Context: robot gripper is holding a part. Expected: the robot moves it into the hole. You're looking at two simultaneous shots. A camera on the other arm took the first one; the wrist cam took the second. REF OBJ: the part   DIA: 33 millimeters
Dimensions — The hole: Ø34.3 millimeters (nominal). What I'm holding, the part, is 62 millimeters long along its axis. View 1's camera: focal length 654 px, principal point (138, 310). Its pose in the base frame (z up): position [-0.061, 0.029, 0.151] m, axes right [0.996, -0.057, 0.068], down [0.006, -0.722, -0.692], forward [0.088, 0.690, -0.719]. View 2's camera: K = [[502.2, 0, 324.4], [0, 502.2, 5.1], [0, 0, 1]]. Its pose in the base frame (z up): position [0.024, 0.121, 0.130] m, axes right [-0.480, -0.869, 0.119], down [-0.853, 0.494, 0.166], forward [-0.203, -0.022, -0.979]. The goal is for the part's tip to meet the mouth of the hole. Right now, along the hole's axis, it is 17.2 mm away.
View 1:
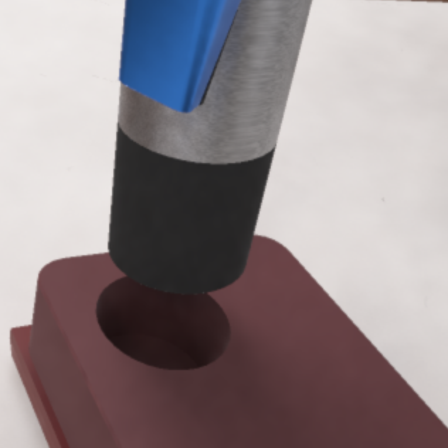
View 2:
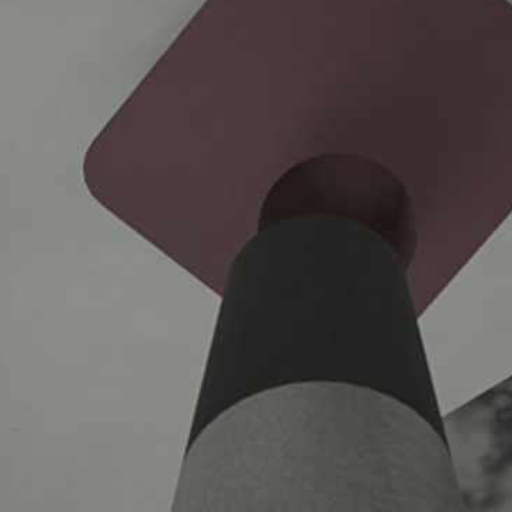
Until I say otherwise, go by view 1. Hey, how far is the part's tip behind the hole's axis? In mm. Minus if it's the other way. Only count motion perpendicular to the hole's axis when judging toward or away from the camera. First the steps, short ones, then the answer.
View 1: leading end at (177, 251), hole at (164, 318)
View 2: leading end at (316, 296), hole at (338, 231)
Let g be the gap along the axis, d the offset away from view 1's camera, and s the offset to the right in view 1
s ≈ -1.8 mm
In view 1 it looks 16.1 mm out along the axis: 0.75 g + 0.66 d = 16.1
In view 2 it looks -4.5 mm across the axis (right is positive): -0.99 d - 0.15 s = -4.5
Solving: g = 17.2 mm, d = 4.8 mm
So: +4.8
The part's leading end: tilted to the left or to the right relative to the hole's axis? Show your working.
Leading end at (177, 251)
30 mm back along its center line: (196, 132)
If it were straight, that would be at (211, 137)
The difference has a component of 16.1 px to the left
At about 4.84 px/mm, that's 16.1 / 4.84 = 3.3 mm
Its back end leans asin(3.3 / 30) = 6° that way, so its leading end points to the right
So: right
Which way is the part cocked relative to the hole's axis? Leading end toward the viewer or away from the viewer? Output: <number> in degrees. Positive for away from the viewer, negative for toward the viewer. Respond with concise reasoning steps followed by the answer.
If it were straight, the part would be seen about 54° from end-on
It's seen about 55° from end-on
Its back end leans 55 - 54 = 1° away from the viewer, so its leading end points toward the viewer
So: -1
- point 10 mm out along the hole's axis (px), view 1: (173, 288)
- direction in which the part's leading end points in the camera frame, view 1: [-0.09, 0.76, 0.65]
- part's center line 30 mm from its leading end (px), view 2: (317, 483)
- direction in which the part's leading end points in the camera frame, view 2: [-0.02, -0.18, 0.98]
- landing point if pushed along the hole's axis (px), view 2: (317, 243)
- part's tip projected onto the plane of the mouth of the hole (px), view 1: (161, 304)
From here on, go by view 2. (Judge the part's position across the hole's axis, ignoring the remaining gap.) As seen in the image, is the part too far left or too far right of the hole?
Too far left
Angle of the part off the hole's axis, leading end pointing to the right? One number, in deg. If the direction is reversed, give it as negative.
0
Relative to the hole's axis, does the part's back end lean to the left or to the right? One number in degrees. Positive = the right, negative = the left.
0
